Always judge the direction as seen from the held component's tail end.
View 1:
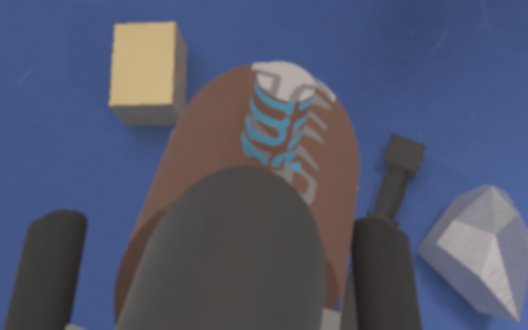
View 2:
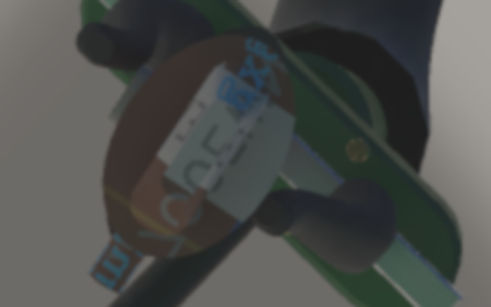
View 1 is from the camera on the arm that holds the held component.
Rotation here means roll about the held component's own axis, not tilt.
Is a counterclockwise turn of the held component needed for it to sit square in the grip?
Yes
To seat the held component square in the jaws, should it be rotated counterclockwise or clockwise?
Counterclockwise
